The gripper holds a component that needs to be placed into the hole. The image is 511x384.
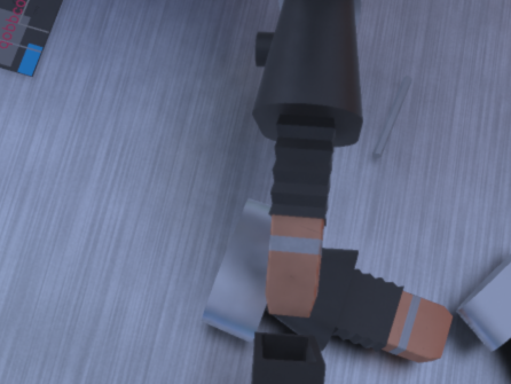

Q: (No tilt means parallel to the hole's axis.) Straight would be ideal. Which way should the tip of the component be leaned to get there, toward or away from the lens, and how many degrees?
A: Away from the lens, 6°

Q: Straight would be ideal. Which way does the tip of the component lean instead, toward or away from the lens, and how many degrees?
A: Toward the lens, 6°

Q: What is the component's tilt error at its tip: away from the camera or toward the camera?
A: The tip is off by 6° toward the camera.
